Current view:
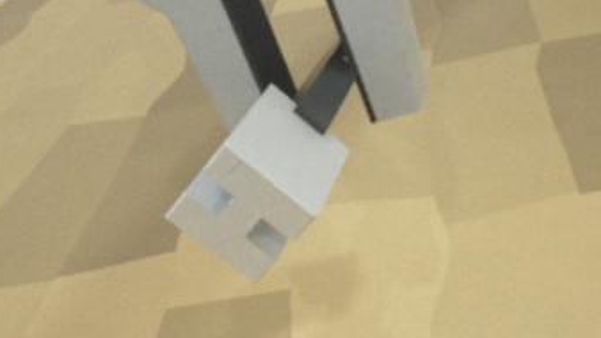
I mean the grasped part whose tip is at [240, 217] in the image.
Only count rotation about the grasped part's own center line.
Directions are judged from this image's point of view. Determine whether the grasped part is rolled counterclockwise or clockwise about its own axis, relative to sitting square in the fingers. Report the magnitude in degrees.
31° counterclockwise
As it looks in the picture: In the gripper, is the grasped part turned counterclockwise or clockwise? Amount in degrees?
31° counterclockwise
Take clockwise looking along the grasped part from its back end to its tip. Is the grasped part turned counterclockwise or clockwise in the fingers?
clockwise
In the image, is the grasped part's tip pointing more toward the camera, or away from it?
toward
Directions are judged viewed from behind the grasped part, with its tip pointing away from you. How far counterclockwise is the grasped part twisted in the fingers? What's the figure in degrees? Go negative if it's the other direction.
-31
